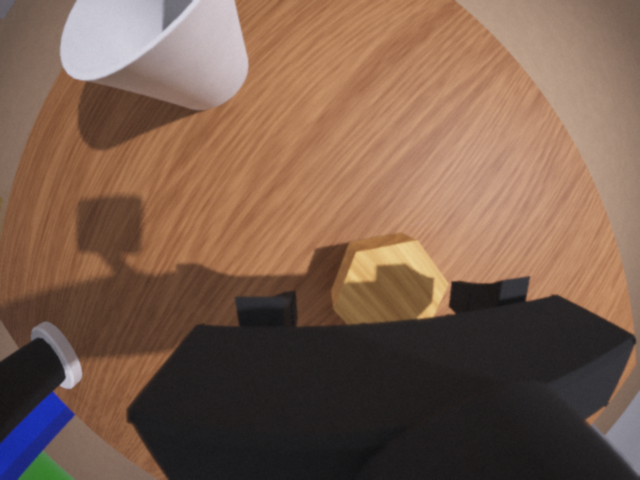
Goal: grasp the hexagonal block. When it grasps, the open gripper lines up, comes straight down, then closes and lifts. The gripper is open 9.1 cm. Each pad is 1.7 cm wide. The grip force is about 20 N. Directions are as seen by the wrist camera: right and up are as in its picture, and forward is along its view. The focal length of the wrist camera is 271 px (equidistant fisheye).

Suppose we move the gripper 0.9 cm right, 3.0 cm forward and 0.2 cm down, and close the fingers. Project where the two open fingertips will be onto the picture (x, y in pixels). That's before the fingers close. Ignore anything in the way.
(313, 297) and (441, 288)

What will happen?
It's held firmly, and lifts cleanly.
